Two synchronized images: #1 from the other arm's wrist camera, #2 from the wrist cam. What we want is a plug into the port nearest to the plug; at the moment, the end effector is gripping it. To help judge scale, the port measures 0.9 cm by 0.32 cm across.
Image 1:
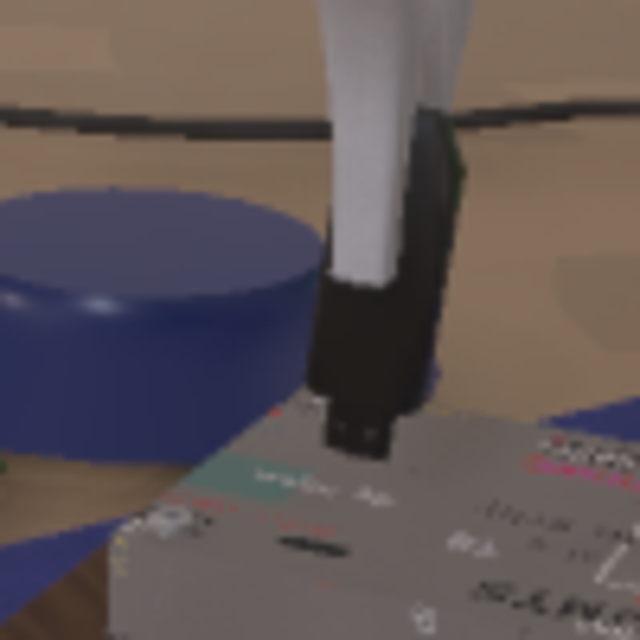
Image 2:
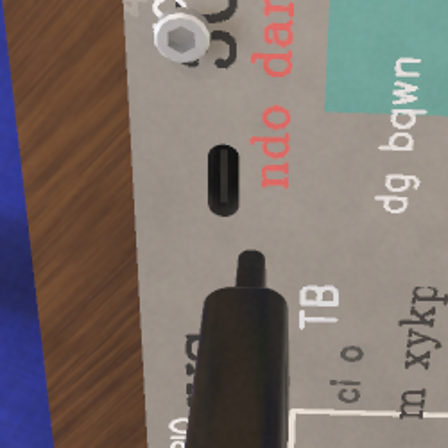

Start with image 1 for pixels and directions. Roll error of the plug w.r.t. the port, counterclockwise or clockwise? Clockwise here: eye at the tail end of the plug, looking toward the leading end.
counterclockwise
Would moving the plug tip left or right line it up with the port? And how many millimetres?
left, 4 mm
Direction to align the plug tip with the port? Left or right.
left
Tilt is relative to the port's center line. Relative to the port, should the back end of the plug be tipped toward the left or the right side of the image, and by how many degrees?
Toward the left side, 4 degrees
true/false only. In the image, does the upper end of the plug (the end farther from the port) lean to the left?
false
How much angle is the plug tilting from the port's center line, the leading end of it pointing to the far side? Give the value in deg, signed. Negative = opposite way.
1
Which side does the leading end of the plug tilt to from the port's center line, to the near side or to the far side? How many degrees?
far side, 1°
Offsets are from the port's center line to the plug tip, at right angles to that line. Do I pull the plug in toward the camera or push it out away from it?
Pull it in toward the camera, 2 mm.
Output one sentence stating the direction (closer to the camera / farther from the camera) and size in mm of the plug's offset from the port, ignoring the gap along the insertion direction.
The plug is 2 mm farther from the camera.
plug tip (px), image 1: (355, 452)
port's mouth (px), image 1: (313, 546)
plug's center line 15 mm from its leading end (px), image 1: (374, 332)
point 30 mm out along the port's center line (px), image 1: (332, 304)
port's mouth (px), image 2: (223, 181)
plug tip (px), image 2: (252, 280)
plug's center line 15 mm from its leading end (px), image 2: (241, 419)
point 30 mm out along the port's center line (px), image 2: (188, 420)
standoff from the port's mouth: 11 mm
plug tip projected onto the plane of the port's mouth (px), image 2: (259, 205)
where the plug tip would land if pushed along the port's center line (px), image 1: (347, 540)
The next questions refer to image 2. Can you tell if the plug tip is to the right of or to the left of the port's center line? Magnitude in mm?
right, 4 mm
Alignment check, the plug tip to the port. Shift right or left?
left
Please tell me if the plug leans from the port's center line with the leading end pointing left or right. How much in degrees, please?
left, 1°
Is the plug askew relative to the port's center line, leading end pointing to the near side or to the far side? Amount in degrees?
near side, 4°
